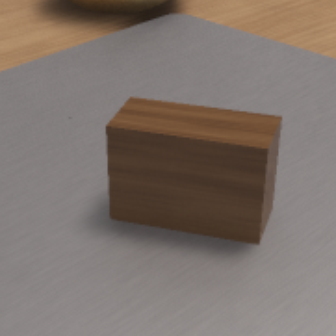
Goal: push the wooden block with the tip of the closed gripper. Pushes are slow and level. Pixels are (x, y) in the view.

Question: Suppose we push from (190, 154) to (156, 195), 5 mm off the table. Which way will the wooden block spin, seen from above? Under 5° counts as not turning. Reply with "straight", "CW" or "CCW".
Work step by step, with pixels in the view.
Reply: In the view, it goes mostly down.
The center of mass is at (193, 169). Projected to the push's height, it's at (192, 201).
The push's line passes left of the center of mass.
Pushing down, left of the center of mass, turns it counterclockwise.
Answer: CCW
